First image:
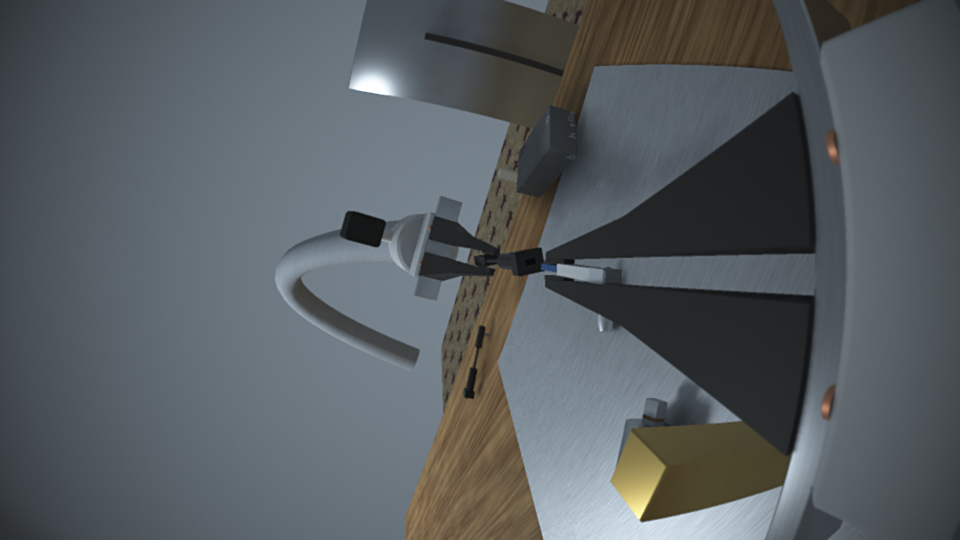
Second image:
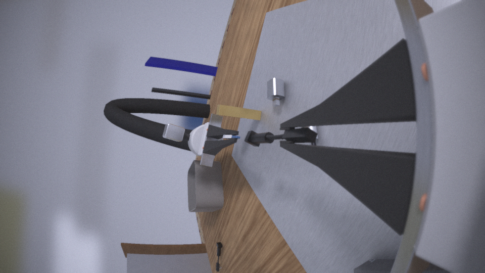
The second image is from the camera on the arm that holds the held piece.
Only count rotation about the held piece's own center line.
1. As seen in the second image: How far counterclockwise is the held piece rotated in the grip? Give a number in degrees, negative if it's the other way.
-25

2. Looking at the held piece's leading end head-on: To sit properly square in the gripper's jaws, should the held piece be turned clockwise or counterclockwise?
Clockwise

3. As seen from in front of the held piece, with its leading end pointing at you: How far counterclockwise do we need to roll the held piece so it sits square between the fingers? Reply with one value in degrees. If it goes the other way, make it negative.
-25

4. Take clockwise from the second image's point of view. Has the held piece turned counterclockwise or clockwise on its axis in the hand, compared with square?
Clockwise

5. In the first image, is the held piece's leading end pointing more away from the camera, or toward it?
Toward
